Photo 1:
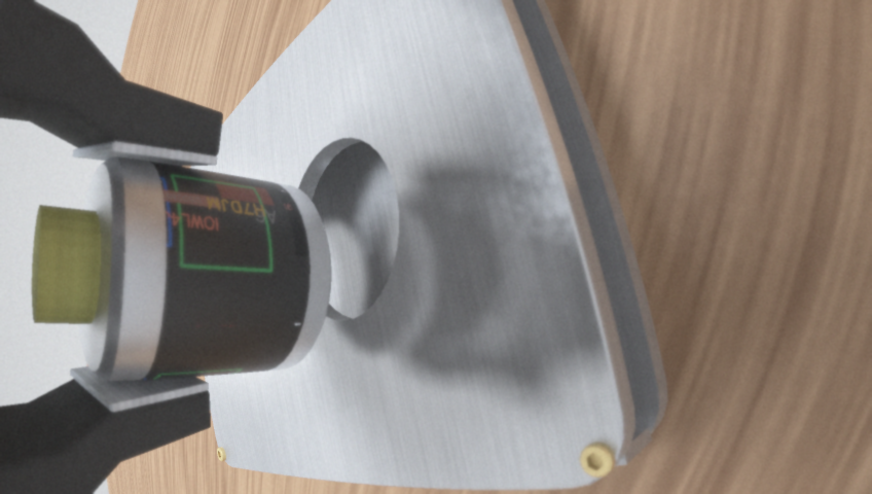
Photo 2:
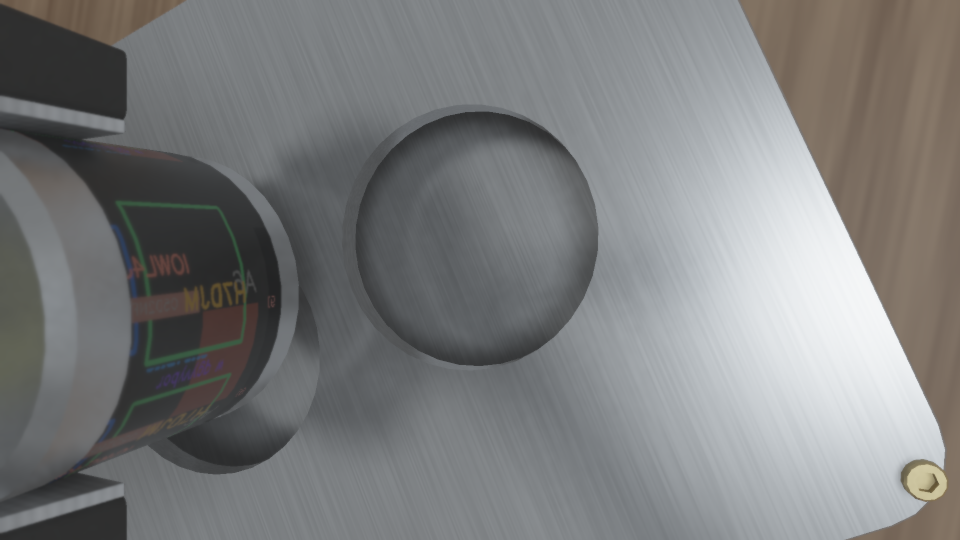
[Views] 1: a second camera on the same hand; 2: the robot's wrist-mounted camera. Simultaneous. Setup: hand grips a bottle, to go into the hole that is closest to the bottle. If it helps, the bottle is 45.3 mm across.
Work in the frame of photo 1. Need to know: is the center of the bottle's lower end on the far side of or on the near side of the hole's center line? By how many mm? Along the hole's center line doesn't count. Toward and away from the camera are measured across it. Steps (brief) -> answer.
Photo 1: leading end at (281, 277), hole at (336, 228)
Photo 2: leading end at (189, 288), hole at (209, 353)
Let g be the gap along the axis, d the offset away from photo 1's camera, and s the offset downward in photo 1
s ≈ 12.4 mm
In photo 1 it looks 13.3 mm out along the axis: 0.81 g + 0.58 d - 0.04 s = 13.3
In photo 2 it looks 1.5 mm out along the axis: 0.58 g - 0.81 d - 0.08 s = 1.5
Solving: g = 12.7 mm, d = 6.0 mm
Answer: Far side, 6.0 mm
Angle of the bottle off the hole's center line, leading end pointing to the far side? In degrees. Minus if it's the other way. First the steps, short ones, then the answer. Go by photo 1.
Leading end at (281, 277)
50 mm back along its center line: (79, 266)
If it were straight, that would be at (77, 278)
The difference has a component of 1.2 px to the near side
At about 0.52 px/mm, that's 1.2 / 0.52 = 2.3 mm
Its back end leans asin(2.3 / 50) = 3° that way, so its leading end points to the far side
Answer: 3
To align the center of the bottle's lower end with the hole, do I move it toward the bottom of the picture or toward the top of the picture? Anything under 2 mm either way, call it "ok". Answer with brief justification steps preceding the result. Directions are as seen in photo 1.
Leading end at (281, 277), hole at (336, 228)
Gap along the axis ≈ 12.6 mm
Pushed straight in, it lands at (322, 276)
Its miss has a component of 48.2 px toward the bottom of the picture
Scale that way ≈ 3.89 px/mm
Offset = 48.2 / 3.89 = 12.4 mm
Answer: Up
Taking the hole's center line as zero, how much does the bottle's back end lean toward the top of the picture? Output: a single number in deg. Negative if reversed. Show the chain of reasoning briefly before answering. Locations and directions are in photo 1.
Leading end at (281, 277)
50 mm back along its center line: (79, 266)
If it were straight, that would be at (77, 278)
The difference has a component of 12.0 px toward the top of the picture
At about 5.01 px/mm, that's 12.0 / 5.01 = 2.4 mm
Its back end leans asin(2.4 / 50) = 3° that way, so its leading end points toward the bottom of the picture
Answer: 3
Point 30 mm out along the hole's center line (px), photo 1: (227, 222)
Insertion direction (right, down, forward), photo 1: [0.68, 0.02, 0.73]
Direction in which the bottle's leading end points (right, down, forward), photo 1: [0.64, 0.07, 0.76]
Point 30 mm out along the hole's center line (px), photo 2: (88, 375)
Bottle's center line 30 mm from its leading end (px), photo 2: (38, 305)
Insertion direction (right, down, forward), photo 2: [0.25, 0.00, 0.97]
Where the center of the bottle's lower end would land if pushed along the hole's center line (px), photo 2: (232, 286)
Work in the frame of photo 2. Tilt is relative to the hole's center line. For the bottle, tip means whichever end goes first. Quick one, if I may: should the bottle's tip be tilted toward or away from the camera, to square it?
Away
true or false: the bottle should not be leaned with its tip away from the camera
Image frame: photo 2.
false
